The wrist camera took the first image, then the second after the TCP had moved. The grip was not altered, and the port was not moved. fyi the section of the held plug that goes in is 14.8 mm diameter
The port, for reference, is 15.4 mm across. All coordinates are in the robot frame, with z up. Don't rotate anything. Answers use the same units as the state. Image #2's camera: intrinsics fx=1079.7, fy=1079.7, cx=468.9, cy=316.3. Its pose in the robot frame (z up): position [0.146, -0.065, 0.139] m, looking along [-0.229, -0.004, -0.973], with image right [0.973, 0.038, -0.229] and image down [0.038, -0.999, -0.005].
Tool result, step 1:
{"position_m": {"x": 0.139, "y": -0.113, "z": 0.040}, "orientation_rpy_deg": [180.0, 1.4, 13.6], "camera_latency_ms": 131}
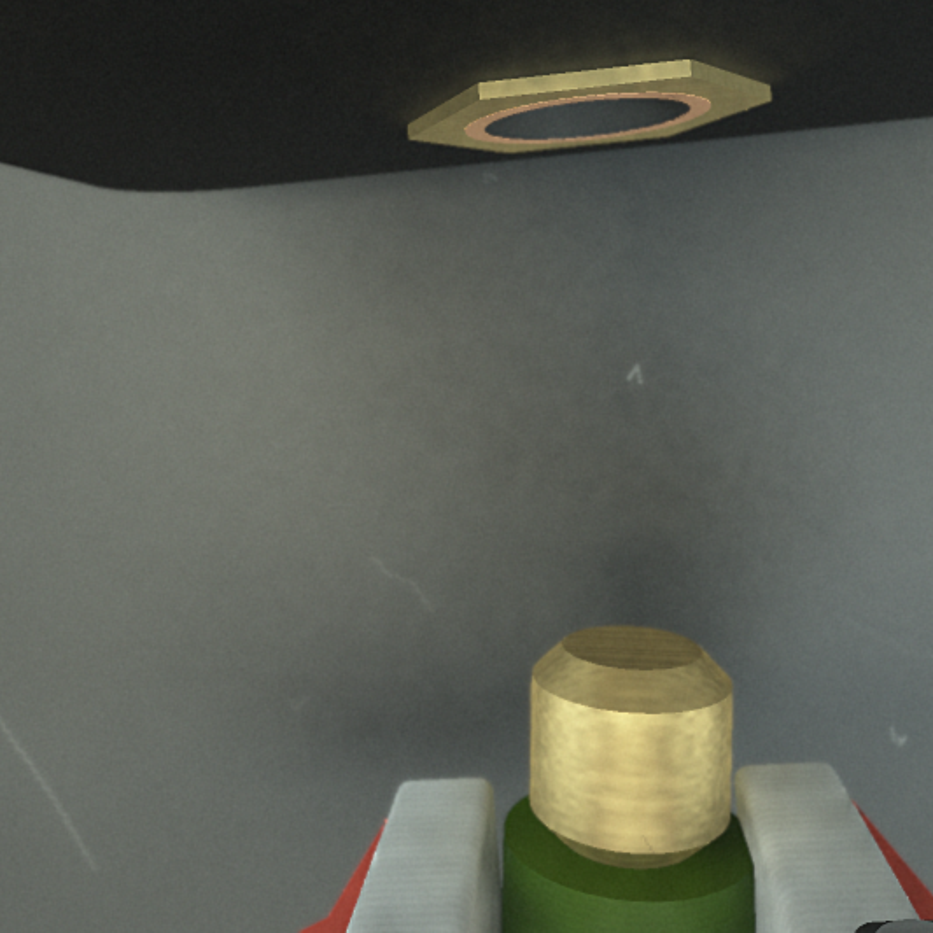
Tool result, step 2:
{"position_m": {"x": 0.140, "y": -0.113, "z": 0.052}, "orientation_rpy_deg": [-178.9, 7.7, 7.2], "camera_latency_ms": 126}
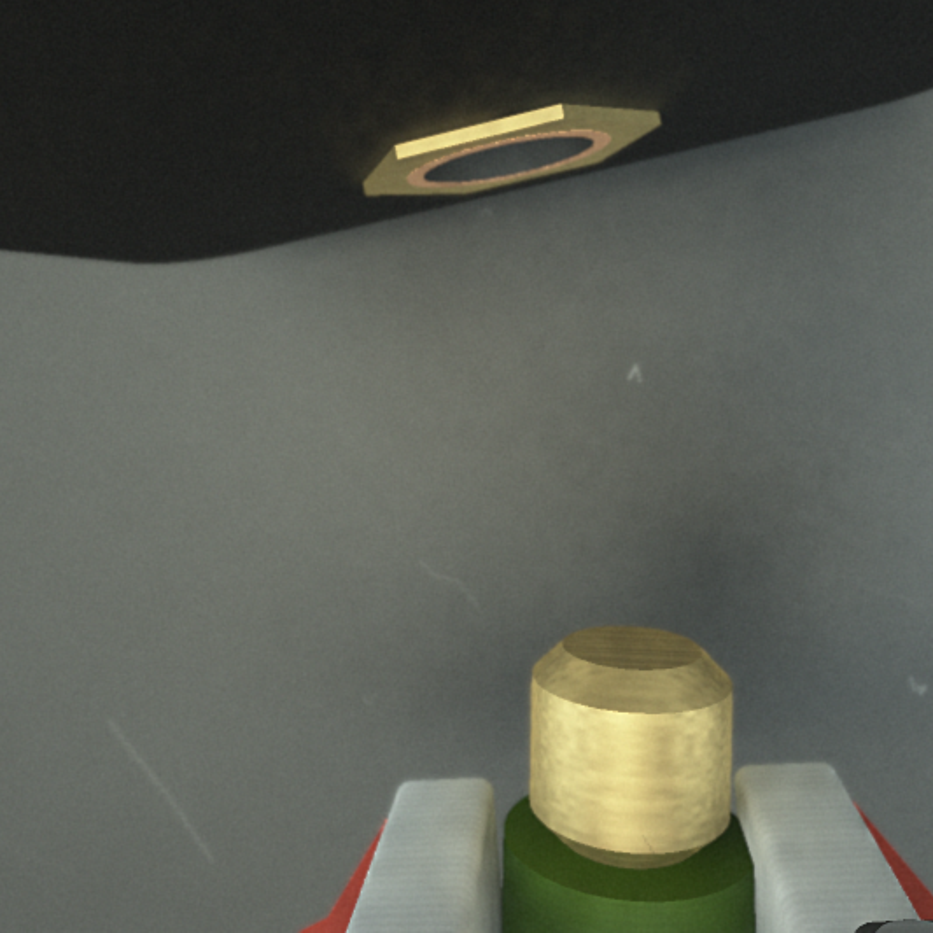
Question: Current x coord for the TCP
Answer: 0.140 m
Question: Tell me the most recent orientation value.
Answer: [-178.9, 7.7, 7.2]
